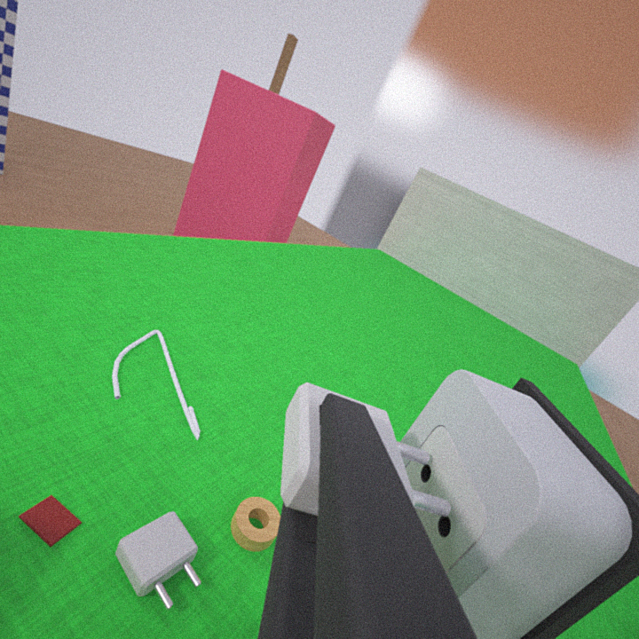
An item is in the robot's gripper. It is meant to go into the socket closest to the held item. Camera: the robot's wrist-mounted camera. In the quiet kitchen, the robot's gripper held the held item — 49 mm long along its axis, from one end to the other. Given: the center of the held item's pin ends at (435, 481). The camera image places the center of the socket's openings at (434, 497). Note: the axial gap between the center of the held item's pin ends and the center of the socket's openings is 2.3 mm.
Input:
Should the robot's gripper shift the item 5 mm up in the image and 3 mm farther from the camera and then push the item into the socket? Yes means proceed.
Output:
No. That move goes the wrong way. Shift the item 5 mm down in the image and 3 mm farther from the camera. Then slide it straight in.
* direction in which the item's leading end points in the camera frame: [0.91, 0.37, 0.21]
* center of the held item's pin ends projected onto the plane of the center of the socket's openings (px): (442, 483)
